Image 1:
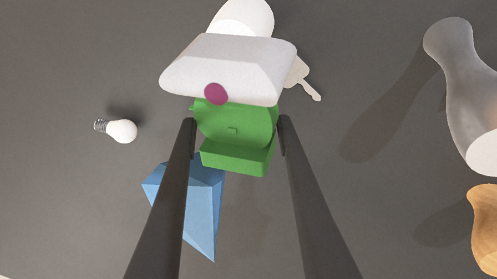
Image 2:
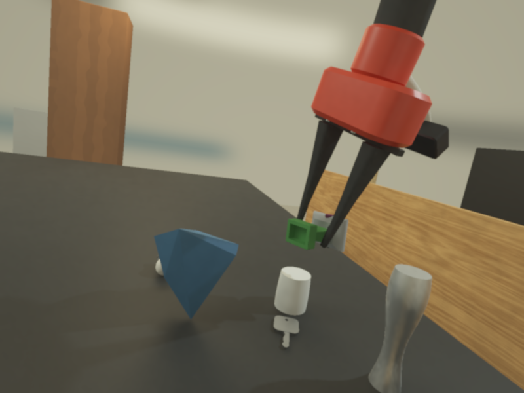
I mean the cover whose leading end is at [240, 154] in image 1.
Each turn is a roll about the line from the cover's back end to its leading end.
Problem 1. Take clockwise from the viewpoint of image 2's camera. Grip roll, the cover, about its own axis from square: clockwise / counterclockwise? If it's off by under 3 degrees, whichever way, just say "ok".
Counterclockwise
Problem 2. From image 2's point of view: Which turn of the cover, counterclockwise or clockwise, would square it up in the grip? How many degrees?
Clockwise, 20 degrees
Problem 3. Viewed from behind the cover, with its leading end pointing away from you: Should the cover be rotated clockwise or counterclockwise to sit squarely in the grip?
Counterclockwise
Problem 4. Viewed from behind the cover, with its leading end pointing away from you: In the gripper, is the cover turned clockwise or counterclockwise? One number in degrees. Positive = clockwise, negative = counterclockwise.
+20
